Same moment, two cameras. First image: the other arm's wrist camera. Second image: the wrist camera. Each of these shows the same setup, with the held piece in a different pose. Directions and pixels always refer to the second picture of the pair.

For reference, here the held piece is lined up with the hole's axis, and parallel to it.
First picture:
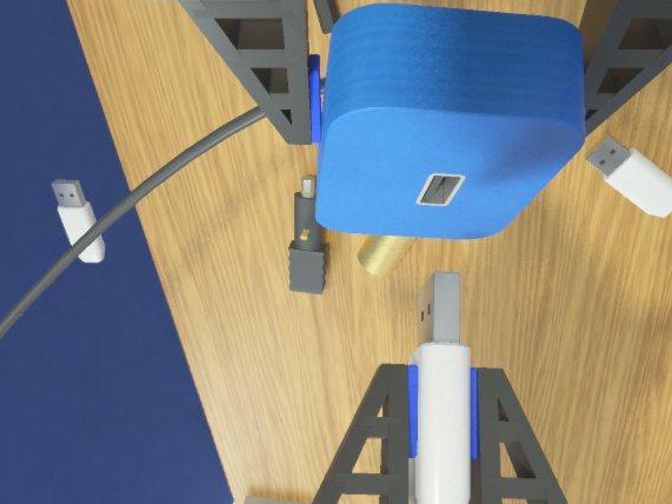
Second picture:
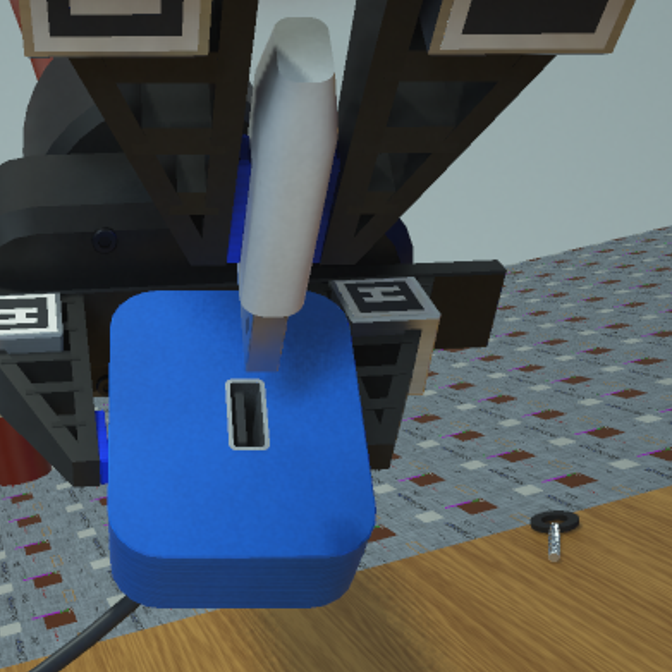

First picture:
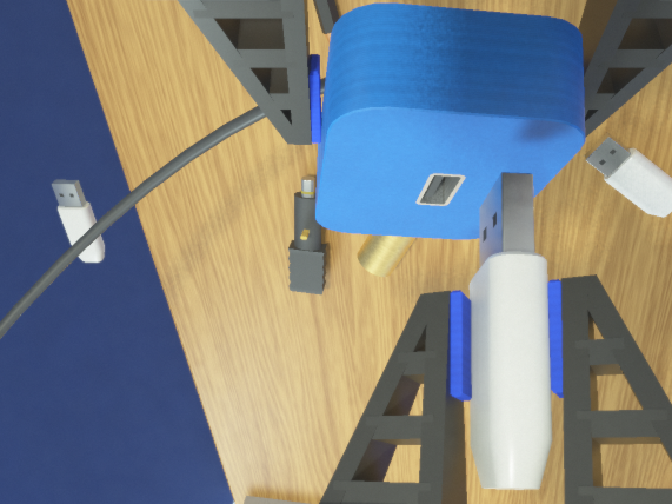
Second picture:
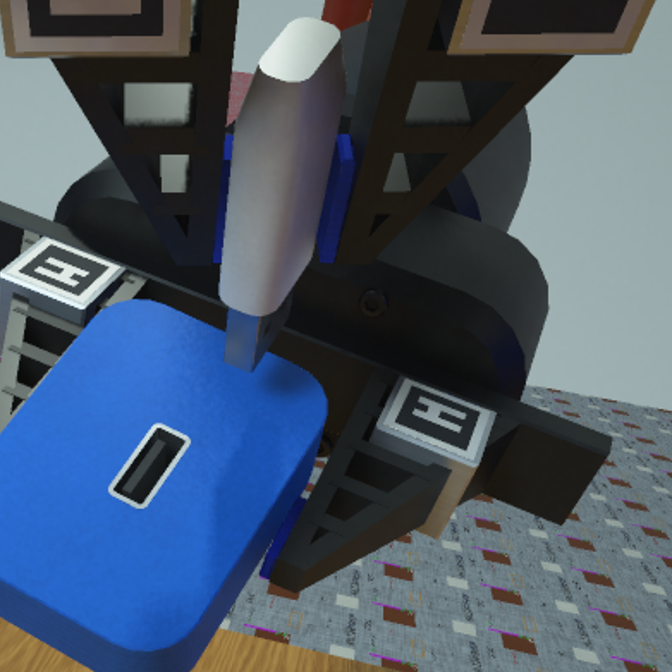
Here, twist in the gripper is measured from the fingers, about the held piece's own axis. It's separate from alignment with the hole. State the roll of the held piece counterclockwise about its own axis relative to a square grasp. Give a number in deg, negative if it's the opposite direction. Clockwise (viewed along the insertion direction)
-30
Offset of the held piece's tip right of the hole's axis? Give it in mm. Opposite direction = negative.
13.5
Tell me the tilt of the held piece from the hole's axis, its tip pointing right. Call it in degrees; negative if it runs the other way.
-1
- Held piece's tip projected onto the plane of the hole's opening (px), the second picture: (250,377)
